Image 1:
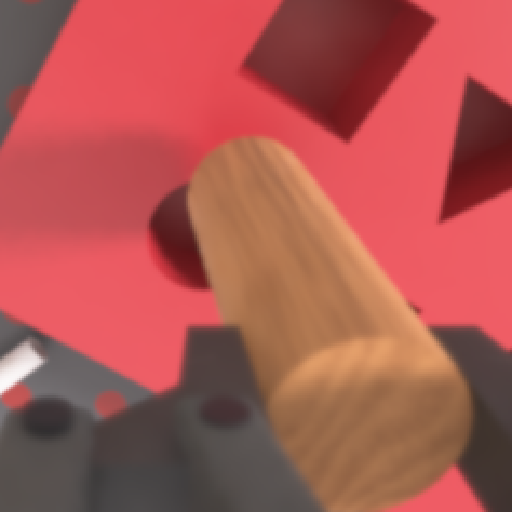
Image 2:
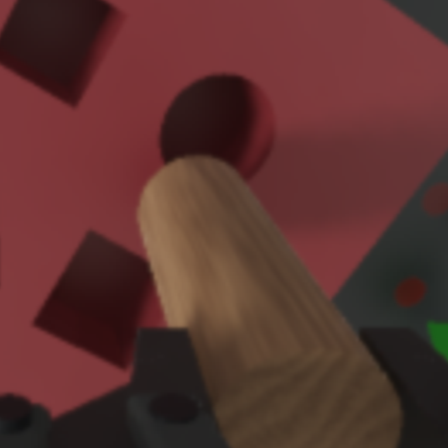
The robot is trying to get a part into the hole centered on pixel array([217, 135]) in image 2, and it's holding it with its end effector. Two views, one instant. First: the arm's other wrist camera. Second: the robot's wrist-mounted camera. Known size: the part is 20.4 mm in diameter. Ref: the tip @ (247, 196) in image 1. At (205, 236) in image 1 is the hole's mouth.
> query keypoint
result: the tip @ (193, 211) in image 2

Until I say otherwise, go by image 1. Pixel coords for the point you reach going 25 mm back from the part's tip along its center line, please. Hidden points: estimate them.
(273, 248)
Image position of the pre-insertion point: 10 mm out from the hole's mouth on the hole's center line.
(208, 256)
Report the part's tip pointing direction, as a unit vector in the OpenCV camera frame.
[0.00, -0.49, 0.87]
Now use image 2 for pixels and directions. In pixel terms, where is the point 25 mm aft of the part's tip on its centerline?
(217, 261)
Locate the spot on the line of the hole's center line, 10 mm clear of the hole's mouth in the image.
(230, 148)
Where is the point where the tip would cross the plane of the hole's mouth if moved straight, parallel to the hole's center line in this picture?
(182, 194)
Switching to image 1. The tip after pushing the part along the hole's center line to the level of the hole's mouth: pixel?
(241, 178)
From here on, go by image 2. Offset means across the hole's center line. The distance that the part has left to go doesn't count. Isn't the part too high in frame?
No
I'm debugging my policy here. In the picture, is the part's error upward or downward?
Downward
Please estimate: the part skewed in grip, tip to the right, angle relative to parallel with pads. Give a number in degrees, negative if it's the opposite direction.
0.0
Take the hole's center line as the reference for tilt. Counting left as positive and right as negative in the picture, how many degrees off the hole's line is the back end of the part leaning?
3.2°
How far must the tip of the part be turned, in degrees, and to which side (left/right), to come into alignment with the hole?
3.2 degrees, left
